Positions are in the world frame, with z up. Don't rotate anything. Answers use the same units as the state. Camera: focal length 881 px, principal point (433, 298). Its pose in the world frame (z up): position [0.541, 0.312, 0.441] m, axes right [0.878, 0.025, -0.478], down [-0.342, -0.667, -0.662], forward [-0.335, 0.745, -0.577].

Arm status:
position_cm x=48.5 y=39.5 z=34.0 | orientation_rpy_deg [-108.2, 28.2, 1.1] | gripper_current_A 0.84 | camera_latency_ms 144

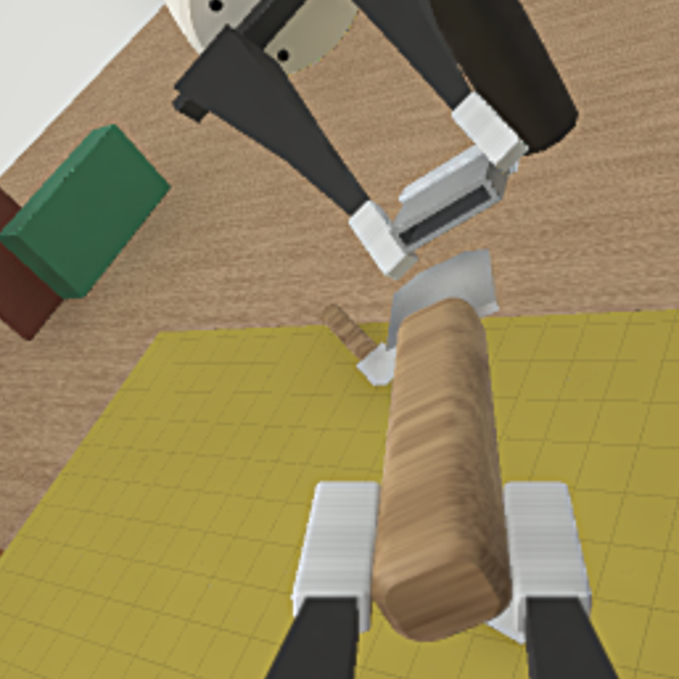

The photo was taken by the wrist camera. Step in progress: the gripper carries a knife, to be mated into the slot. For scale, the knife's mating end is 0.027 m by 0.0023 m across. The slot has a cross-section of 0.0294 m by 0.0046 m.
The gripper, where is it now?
x=48.5 y=39.5 z=34.0
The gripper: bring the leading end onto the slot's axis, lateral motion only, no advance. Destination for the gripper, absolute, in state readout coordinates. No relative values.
x=48.5 y=39.7 z=34.5
